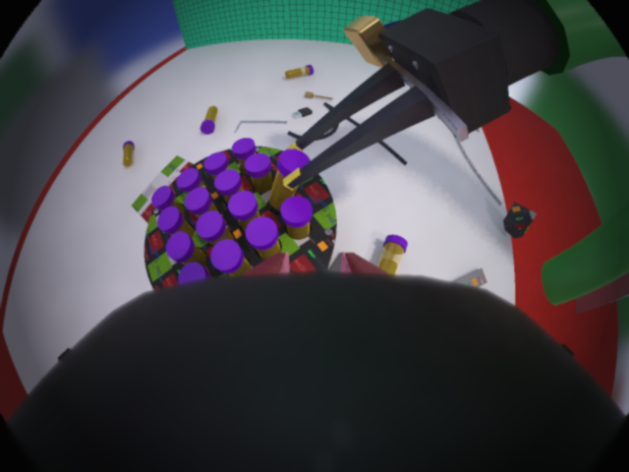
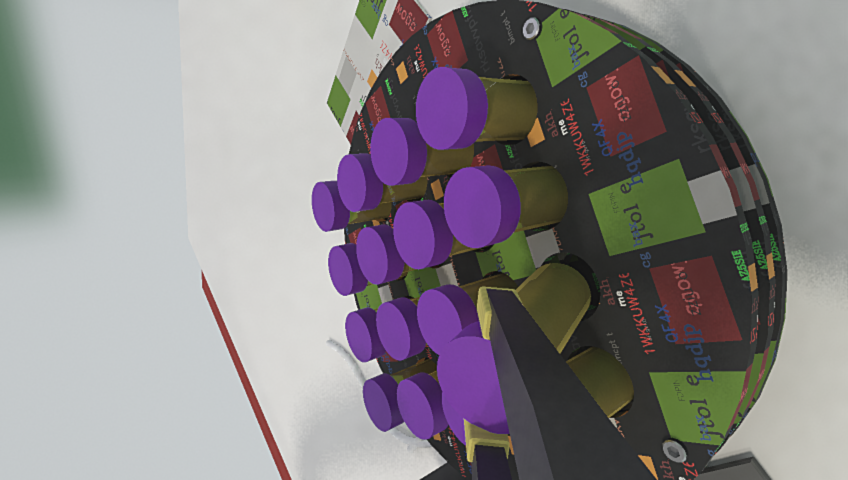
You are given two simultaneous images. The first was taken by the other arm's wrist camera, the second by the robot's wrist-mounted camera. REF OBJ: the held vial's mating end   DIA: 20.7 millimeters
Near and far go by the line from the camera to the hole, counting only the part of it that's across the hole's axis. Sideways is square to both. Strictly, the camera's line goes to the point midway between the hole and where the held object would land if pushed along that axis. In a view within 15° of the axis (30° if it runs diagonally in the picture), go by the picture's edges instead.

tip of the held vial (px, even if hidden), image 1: (279, 201)
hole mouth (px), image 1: (279, 204)
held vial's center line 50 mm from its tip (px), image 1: (292, 167)
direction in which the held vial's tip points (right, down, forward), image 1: [-0.33, 0.40, 0.86]
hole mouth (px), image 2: (566, 287)
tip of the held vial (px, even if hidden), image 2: (559, 291)
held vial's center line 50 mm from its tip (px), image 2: (499, 366)
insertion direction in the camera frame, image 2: [0.78, -0.17, 0.60]
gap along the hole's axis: 0.0052 m
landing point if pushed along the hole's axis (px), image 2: (568, 287)
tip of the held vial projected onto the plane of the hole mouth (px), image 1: (279, 203)
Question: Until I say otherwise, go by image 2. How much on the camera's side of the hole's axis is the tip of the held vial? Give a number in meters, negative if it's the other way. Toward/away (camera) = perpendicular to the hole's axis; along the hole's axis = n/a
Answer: 0.0004
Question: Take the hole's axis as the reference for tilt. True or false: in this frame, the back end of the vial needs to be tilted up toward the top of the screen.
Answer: True
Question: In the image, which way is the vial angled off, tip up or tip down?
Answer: Tip up
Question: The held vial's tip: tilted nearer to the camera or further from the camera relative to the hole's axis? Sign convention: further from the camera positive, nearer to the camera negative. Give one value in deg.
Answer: 13
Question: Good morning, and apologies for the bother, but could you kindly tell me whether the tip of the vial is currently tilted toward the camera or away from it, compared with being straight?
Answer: Away
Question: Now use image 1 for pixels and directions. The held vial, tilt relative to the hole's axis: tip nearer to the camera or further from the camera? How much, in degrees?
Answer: further, 5 deg
